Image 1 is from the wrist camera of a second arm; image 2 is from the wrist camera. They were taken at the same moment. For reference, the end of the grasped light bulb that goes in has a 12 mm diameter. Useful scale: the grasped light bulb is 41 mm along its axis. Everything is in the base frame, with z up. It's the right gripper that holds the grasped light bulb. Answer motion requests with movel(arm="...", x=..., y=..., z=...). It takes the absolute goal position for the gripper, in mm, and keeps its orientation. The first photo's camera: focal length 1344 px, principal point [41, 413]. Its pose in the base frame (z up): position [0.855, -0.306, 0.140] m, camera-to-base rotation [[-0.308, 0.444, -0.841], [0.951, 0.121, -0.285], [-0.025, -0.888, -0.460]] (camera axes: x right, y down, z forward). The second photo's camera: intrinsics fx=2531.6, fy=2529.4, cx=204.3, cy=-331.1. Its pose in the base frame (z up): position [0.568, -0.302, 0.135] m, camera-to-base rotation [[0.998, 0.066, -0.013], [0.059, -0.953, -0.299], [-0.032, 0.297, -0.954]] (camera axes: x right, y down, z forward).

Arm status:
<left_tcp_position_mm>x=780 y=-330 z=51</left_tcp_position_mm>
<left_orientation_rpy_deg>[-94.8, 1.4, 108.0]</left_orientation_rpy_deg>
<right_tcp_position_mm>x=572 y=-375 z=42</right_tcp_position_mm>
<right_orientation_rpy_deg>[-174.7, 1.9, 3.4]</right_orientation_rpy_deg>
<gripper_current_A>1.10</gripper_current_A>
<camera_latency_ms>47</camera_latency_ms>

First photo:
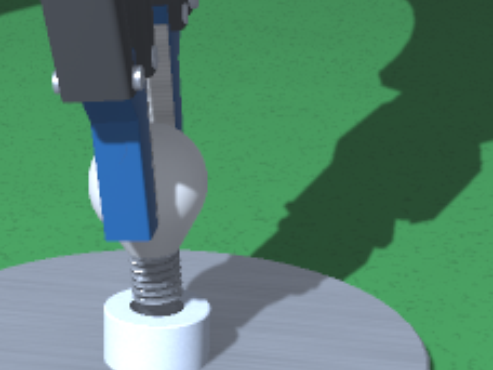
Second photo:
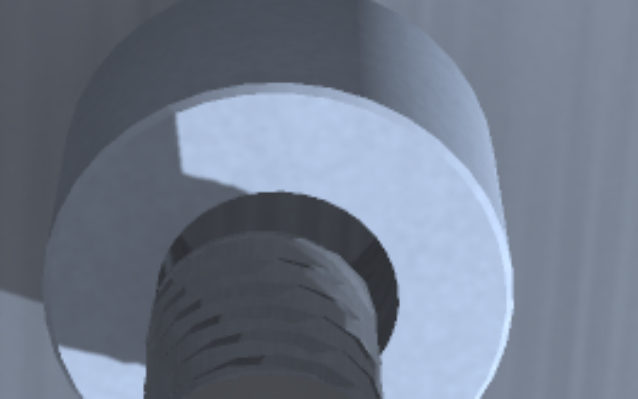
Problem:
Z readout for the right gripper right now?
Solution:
42
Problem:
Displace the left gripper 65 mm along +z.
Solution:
movel(arm="left", x=780, y=-330, z=116)
